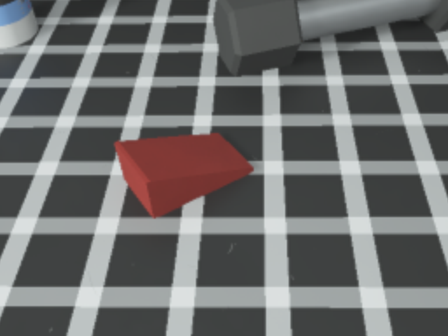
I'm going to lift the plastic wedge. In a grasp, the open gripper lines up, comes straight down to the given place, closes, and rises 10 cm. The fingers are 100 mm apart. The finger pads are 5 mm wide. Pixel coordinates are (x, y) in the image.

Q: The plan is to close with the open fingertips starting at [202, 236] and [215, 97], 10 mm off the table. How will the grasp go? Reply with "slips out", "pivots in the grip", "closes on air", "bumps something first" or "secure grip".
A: slips out
